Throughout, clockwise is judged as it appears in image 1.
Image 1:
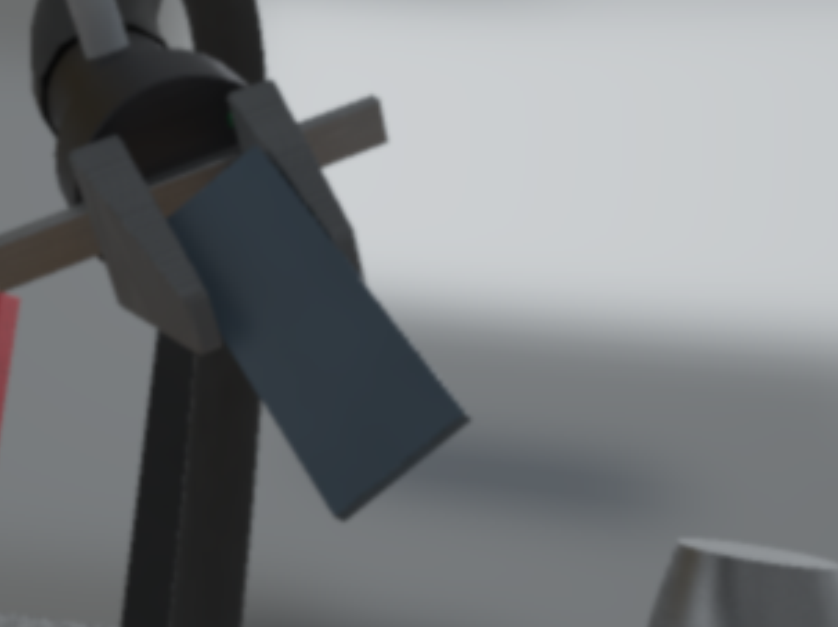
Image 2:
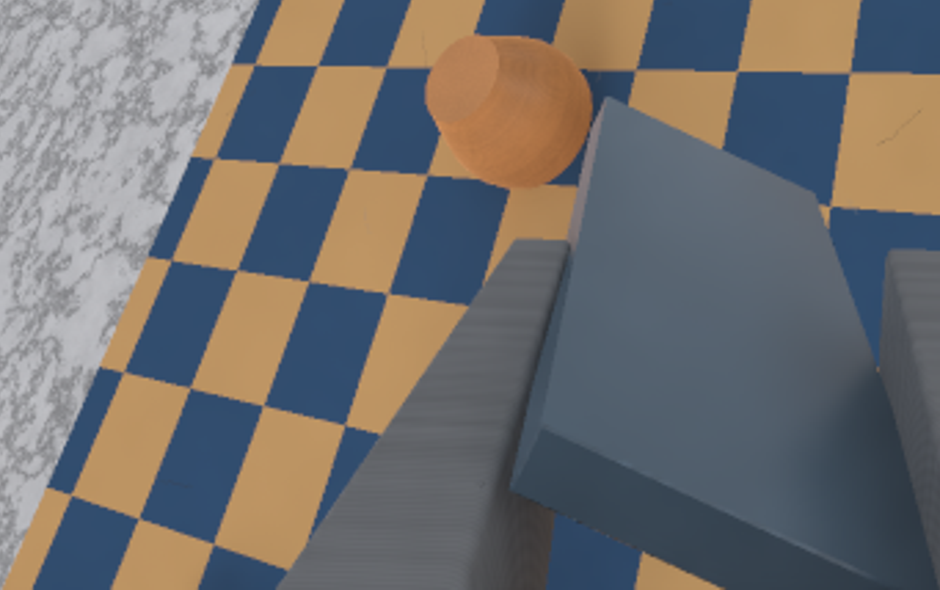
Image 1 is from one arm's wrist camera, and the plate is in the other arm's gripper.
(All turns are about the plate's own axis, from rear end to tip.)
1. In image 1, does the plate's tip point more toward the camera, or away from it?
toward
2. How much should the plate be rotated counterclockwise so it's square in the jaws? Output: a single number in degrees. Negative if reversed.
-24.4
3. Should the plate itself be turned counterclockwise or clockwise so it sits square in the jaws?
clockwise
